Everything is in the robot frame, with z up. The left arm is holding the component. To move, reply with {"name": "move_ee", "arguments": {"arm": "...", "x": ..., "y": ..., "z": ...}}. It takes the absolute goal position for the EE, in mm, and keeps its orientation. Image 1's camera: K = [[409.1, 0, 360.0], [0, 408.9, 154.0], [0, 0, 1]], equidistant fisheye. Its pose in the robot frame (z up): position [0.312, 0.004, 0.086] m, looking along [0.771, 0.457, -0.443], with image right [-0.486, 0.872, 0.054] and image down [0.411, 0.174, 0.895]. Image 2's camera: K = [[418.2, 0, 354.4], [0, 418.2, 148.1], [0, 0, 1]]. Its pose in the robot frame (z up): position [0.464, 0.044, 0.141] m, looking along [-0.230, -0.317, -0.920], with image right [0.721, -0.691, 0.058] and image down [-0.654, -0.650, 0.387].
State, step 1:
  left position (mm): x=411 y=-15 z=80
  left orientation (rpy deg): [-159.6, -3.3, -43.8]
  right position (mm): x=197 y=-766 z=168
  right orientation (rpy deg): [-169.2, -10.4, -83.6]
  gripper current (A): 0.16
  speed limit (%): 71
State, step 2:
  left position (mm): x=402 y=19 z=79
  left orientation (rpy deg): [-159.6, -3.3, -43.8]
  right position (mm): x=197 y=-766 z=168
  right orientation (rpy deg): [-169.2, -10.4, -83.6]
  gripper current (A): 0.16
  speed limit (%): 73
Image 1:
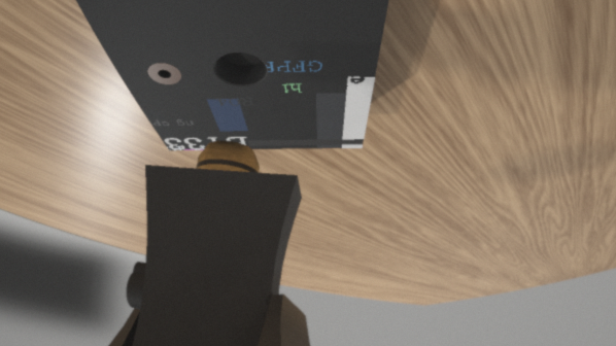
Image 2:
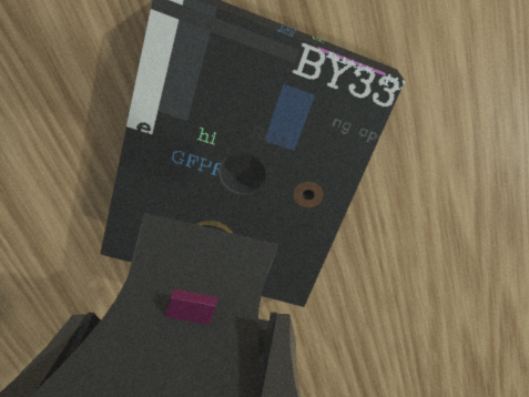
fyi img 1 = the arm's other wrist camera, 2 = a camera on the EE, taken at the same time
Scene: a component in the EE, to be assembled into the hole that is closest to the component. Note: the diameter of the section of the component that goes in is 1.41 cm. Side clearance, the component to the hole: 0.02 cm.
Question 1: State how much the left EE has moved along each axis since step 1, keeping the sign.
x=-9 y=34 z=-1
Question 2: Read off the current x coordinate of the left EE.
402 mm
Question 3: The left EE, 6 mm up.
{"name": "move_ee", "arguments": {"arm": "left", "x": 402, "y": 19, "z": 85}}
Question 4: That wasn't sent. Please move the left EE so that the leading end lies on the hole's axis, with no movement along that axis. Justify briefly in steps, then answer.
Now at x=402 y=19 z=79
Move by x=6 y=1 z=0
x: 402 + 6 = 408
y: 19 + 1 = 20
z: 79 + 0 = 79
Answer: {"name": "move_ee", "arguments": {"arm": "left", "x": 408, "y": 20, "z": 79}}
